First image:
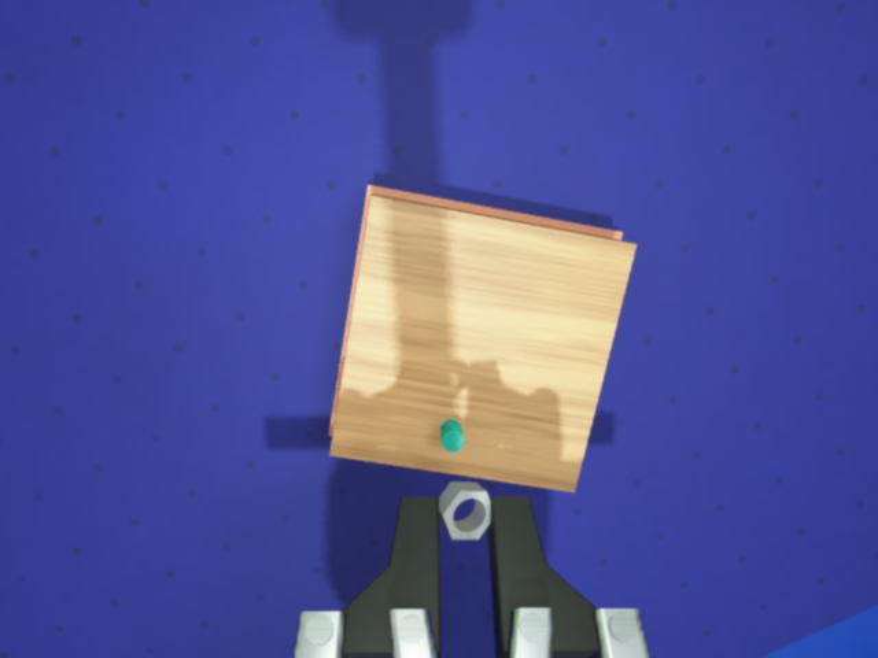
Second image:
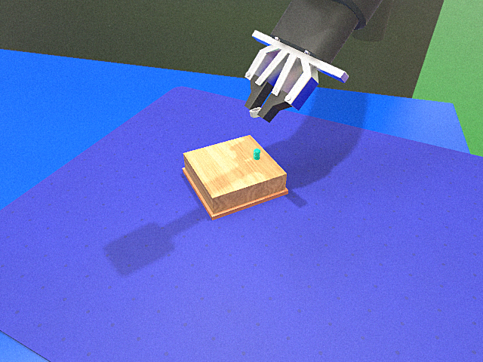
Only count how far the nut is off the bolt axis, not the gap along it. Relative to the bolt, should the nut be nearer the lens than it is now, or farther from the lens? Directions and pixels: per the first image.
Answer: Farther
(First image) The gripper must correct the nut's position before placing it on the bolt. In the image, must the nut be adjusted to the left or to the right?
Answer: To the right
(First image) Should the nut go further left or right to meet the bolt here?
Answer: right
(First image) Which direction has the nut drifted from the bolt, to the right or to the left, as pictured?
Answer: It has drifted to the left.
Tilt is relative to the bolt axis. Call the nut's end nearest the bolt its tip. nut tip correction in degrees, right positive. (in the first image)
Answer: 18
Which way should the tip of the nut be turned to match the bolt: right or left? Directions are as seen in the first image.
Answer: Right
